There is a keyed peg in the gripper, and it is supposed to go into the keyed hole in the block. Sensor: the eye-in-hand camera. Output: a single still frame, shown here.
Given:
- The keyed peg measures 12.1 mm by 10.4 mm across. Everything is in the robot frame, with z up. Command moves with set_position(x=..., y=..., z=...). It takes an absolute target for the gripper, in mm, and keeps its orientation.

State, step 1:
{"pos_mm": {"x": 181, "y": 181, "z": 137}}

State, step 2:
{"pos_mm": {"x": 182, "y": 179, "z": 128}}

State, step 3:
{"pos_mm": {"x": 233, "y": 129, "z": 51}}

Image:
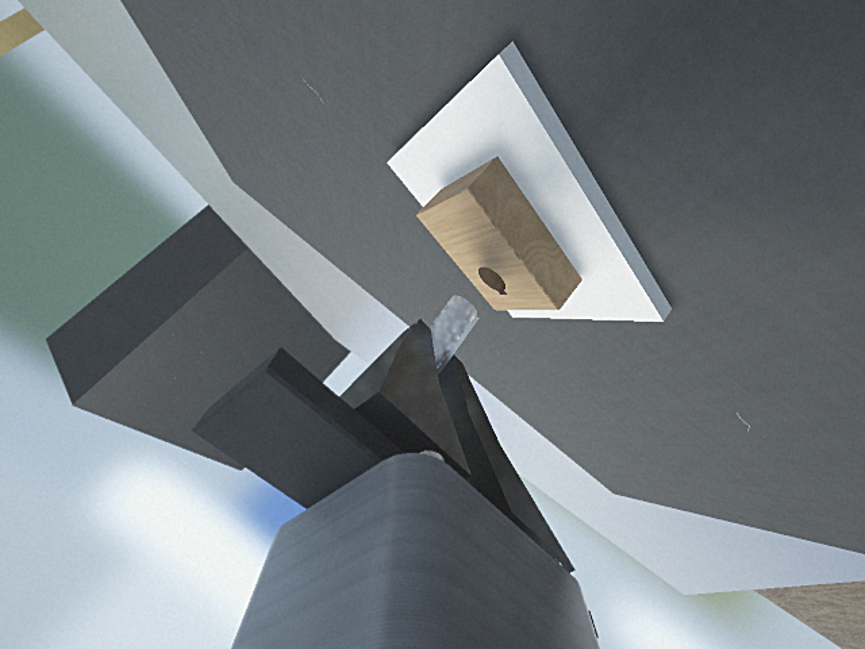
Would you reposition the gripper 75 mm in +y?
set_position(x=233, y=204, z=51)
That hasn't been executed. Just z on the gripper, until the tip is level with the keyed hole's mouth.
set_position(x=233, y=129, z=37)
